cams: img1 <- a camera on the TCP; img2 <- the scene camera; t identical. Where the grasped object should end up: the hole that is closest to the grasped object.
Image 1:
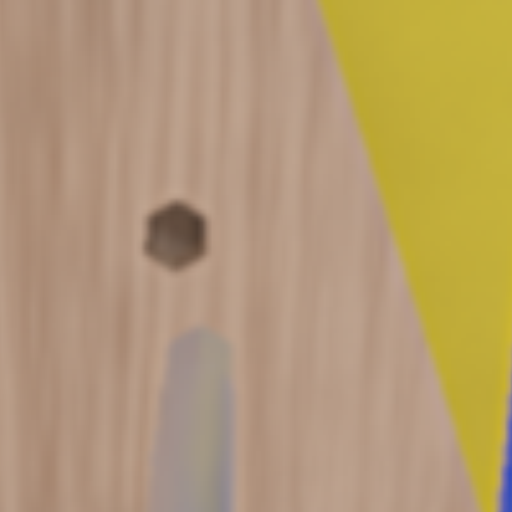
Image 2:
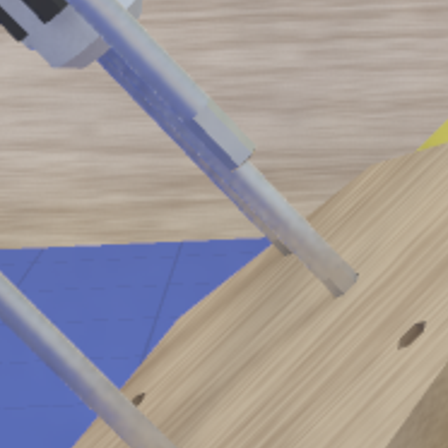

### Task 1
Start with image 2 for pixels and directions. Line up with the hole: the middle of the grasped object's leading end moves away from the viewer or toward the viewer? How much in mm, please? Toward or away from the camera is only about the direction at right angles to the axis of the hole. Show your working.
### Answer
Image 2: tip at (244, 159), hole at (411, 335)
Image 1: tip at (200, 360), hole at (176, 236)
Let g be the gap along the axis, d the offset away from image 2's camera, and s the offset to the right in image 2
s ≈ 0.0 mm
In image 2 it looks 34.5 mm out along the axis: 0.94 g + 0.34 d = 34.5
In image 1 it looks 1.7 mm across the axis (right is positive): -1.0 d + 0.08 s = 1.7
Solving: g = 37.3 mm, d = -1.7 mm
So: away, 1.7 mm

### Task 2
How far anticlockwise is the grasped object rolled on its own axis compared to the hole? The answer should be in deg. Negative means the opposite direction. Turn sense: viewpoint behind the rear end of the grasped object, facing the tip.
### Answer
0
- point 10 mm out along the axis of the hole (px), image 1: (176, 265)
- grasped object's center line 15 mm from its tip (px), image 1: (196, 424)
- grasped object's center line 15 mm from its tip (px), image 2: (173, 85)
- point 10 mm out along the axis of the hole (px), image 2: (367, 288)
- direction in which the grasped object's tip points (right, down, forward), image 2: [0.66, 0.73, 0.18]
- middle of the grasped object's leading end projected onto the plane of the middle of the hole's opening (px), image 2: (414, 337)
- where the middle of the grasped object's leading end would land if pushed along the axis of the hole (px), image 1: (196, 237)

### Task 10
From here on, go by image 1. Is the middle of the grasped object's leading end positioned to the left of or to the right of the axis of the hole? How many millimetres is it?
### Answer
right, 1.7 mm
